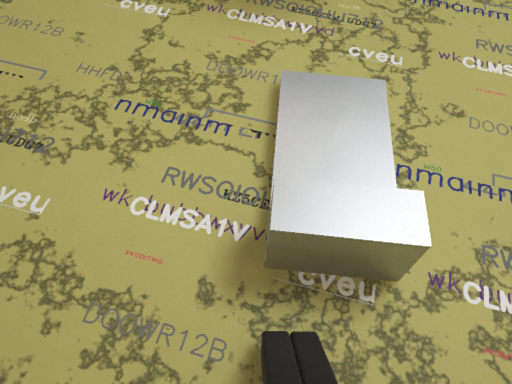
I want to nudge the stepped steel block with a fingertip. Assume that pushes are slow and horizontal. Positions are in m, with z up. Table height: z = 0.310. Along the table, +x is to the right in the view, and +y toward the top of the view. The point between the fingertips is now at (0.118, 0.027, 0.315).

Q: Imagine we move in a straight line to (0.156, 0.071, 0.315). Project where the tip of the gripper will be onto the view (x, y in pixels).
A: (371, 243)

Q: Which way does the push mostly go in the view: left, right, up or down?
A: up

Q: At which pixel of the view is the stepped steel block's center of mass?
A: (335, 182)

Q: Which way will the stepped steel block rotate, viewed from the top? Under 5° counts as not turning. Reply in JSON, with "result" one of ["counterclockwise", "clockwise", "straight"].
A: {"result": "counterclockwise"}
